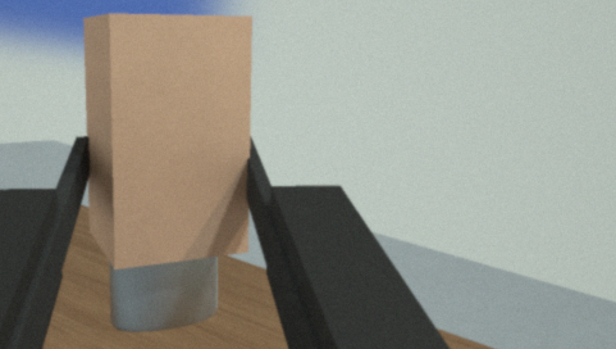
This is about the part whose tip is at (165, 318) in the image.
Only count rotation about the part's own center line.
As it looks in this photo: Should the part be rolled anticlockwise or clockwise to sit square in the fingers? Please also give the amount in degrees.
17° clockwise
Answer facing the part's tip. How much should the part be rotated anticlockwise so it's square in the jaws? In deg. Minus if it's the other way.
17
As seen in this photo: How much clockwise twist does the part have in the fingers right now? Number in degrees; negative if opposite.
-17
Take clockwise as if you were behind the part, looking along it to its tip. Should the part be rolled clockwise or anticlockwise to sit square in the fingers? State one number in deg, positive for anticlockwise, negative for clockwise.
-17
